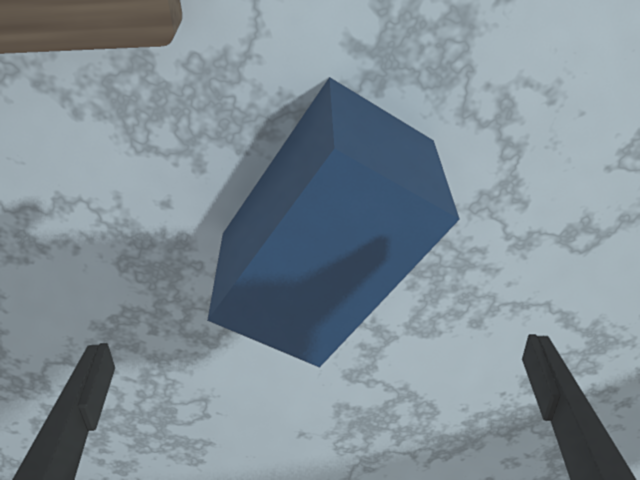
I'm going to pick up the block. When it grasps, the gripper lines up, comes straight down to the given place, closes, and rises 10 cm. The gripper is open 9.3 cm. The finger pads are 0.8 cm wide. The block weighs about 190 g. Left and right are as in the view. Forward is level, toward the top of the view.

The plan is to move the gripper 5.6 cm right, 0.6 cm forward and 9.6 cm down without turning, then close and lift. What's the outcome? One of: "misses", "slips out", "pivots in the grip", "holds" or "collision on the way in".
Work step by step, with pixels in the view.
Open fingertips: (342, 129) and (615, 124)
Their height above the table: 2.2 cm
Way in: a finger hits the block at (342, 187).
Answer: collision on the way in
